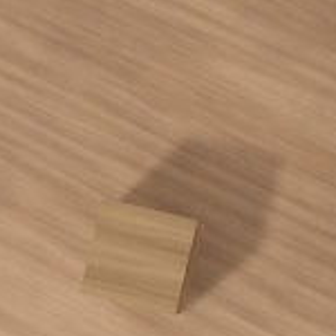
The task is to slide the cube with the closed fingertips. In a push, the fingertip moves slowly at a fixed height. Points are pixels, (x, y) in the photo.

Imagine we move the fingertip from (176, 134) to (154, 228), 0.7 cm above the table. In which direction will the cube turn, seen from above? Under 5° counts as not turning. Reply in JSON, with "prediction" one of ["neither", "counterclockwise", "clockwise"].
{"prediction": "neither"}

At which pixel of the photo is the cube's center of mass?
(144, 257)

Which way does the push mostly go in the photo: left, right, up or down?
down
